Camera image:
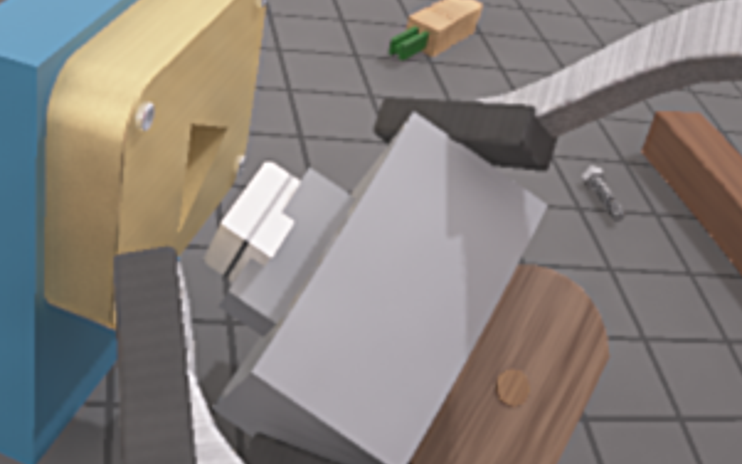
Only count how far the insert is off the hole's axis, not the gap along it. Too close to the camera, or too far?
Too far.

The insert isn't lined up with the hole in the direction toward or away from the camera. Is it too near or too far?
Too far

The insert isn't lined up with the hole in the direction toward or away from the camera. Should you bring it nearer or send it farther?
Nearer

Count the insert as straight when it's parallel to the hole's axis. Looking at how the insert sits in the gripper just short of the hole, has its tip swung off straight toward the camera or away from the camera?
Its tip has swung 11° toward the camera.

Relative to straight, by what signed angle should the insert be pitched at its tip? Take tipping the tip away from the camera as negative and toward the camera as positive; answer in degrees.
-11°

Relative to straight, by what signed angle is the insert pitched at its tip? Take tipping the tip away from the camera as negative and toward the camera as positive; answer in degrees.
+11°

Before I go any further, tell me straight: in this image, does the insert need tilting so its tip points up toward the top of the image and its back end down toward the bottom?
No

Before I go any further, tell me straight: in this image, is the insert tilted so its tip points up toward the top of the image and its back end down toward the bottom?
Yes

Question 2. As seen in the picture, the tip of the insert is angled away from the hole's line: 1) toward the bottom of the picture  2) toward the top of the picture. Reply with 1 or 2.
2

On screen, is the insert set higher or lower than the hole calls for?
lower

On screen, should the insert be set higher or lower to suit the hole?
higher

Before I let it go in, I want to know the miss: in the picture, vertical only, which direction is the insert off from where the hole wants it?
Down
